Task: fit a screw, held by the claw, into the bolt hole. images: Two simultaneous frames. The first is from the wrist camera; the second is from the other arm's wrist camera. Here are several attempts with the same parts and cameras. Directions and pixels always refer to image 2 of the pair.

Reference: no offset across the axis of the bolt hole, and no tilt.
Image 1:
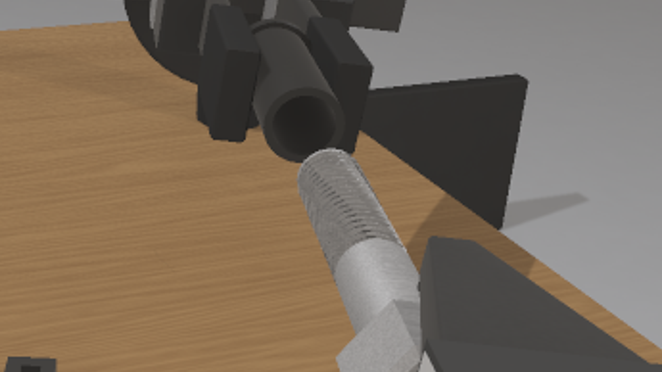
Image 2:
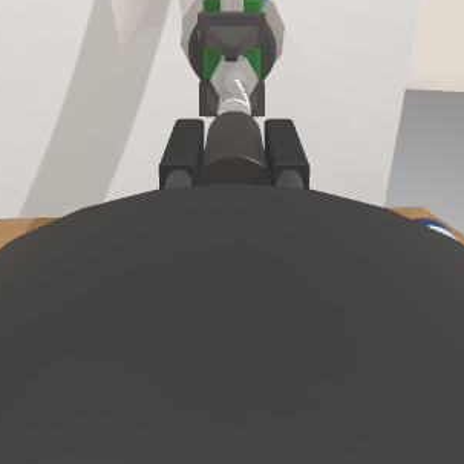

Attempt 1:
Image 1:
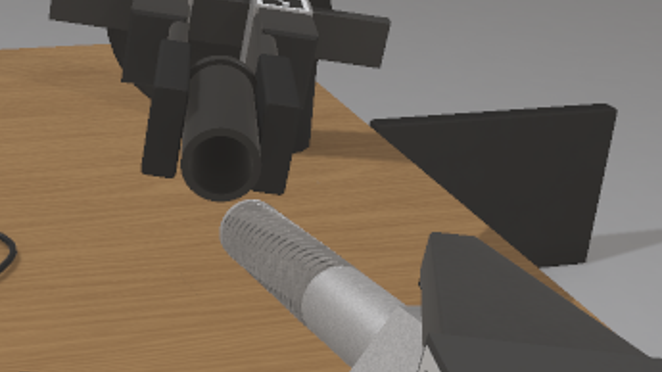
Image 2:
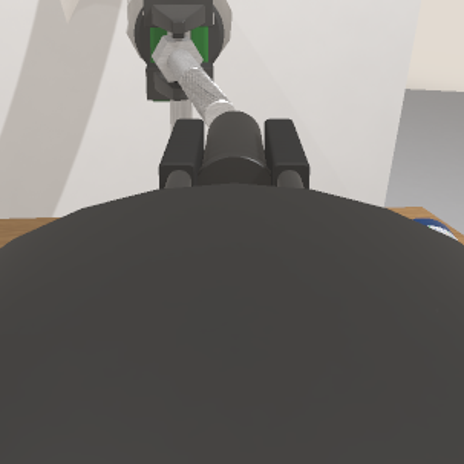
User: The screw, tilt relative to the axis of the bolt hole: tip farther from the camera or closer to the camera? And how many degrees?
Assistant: farther, 9°
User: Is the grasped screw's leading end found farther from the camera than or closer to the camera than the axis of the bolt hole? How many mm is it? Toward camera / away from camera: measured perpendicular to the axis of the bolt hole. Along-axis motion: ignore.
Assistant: farther, 1 mm
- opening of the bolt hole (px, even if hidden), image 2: (234, 136)
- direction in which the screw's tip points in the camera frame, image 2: [0.32, 0.38, -0.87]

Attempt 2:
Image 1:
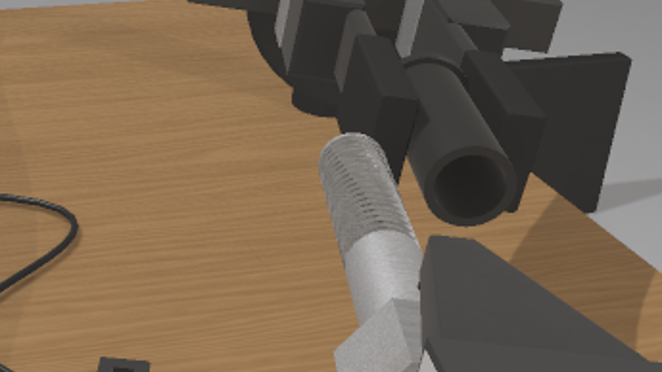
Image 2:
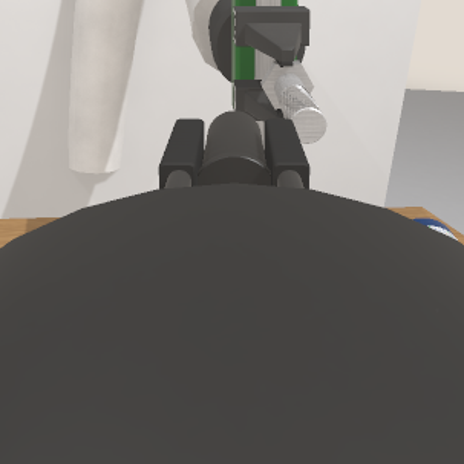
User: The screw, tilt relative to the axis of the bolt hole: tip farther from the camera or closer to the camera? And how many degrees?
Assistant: 0°
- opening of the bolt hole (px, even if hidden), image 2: (234, 136)
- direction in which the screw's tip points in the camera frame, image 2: [0.01, 0.22, -0.97]

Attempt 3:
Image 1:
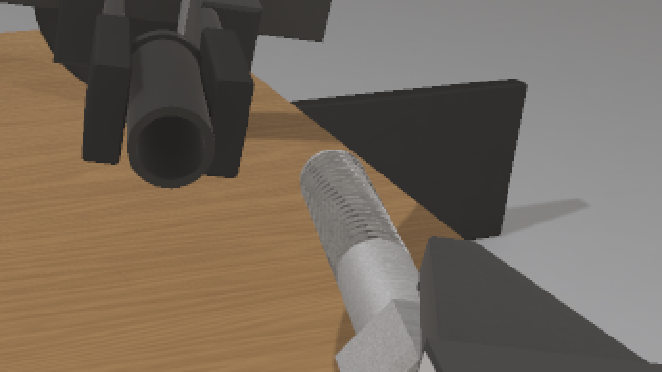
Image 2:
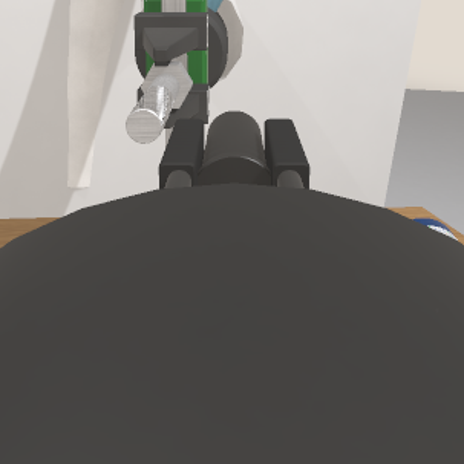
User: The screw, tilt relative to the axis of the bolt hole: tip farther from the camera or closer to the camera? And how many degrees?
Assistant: 0°
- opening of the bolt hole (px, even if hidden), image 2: (234, 136)
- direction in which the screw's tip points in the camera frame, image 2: [0.00, 0.23, -0.97]

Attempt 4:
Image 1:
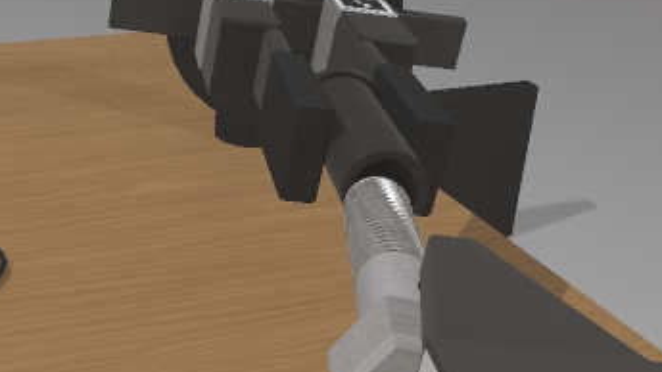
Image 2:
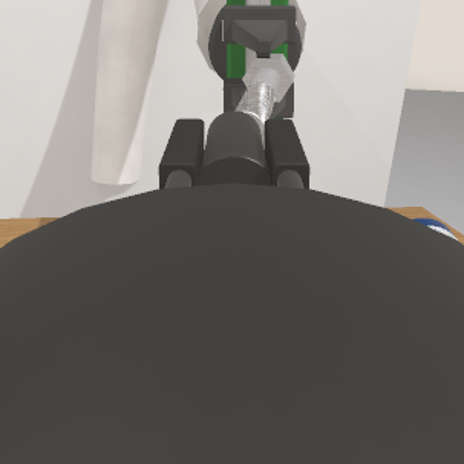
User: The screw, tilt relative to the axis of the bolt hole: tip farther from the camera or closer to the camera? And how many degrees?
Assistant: farther, 3°
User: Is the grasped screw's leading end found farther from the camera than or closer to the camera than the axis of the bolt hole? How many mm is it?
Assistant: 0 mm
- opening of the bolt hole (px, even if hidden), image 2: (234, 136)
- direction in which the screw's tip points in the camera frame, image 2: [-0.17, 0.29, -0.94]
